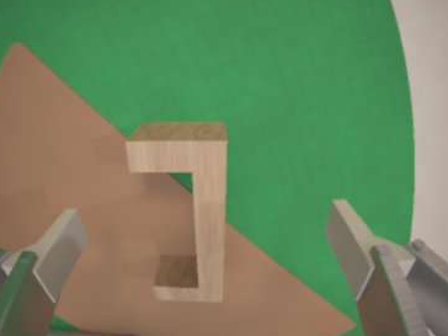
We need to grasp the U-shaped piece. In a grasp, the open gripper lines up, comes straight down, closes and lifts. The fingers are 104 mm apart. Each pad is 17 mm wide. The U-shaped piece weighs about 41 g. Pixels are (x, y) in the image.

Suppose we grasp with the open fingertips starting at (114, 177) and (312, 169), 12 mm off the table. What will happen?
It's held firmly, and lifts cleanly.
